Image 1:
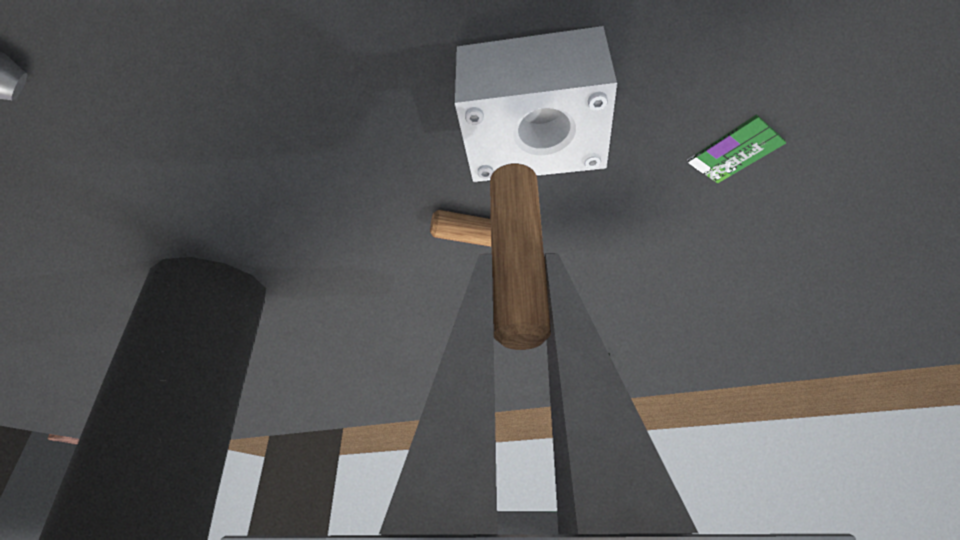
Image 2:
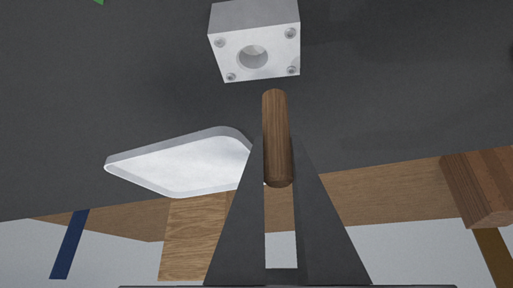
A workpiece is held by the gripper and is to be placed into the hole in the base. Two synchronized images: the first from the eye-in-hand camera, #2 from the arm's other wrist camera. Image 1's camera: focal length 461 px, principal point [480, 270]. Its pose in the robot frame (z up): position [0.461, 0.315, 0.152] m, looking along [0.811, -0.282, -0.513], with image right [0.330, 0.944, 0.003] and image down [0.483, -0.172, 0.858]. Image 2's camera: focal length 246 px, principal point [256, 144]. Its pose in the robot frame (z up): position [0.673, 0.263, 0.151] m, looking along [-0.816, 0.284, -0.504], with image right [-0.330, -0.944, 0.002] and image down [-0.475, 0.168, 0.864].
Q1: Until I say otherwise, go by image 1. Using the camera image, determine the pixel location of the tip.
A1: [513, 174]
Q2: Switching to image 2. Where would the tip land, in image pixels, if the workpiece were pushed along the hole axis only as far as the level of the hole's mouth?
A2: [272, 65]
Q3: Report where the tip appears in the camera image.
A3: [274, 94]
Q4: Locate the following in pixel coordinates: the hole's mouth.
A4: [253, 59]
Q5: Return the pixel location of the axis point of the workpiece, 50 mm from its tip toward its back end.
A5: [278, 174]
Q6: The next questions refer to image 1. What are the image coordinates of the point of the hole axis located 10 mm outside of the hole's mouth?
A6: [546, 153]
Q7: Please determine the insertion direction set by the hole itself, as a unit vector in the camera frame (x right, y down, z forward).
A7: [0.00, -0.86, 0.51]
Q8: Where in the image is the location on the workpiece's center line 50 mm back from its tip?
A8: [521, 322]
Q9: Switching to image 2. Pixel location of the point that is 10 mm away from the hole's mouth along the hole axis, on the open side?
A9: [253, 71]
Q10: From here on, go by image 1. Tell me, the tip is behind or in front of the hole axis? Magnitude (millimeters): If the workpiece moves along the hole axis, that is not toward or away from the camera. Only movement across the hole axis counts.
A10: In front, 6.8 mm
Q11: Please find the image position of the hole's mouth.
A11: [544, 132]
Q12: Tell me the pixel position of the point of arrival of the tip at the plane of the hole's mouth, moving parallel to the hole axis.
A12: [510, 121]
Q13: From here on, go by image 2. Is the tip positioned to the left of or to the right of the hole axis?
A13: Right
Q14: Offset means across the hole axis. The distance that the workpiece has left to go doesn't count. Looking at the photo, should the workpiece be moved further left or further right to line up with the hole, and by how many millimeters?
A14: Further left, 11.9 mm
